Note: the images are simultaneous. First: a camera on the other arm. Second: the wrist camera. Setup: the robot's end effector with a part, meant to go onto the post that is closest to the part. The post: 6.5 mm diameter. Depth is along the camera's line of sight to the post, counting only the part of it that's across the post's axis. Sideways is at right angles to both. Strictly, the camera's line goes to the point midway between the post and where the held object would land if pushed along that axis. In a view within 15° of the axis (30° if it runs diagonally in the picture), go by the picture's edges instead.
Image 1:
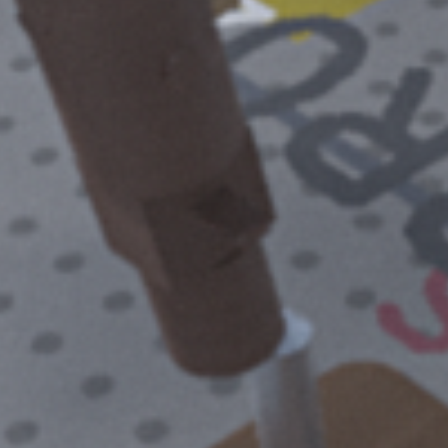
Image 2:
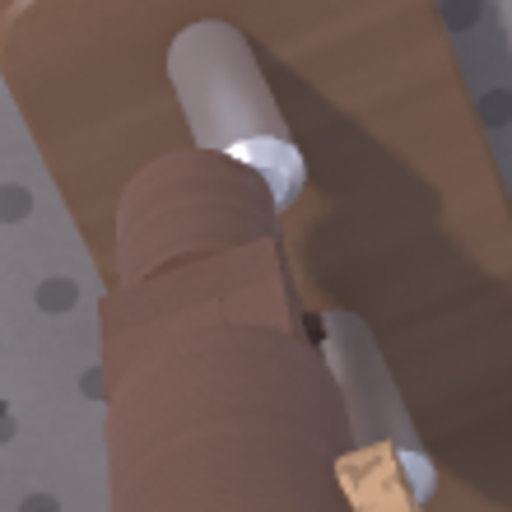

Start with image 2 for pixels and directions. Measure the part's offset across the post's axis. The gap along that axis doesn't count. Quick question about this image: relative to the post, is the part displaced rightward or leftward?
It's displaced leftward.

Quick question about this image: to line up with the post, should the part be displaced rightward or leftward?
It should be displaced rightward.

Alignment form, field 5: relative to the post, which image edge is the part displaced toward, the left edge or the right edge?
Left edge

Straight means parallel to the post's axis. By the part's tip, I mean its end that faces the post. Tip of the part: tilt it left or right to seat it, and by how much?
Left by 6.1°

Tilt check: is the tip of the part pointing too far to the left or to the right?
right
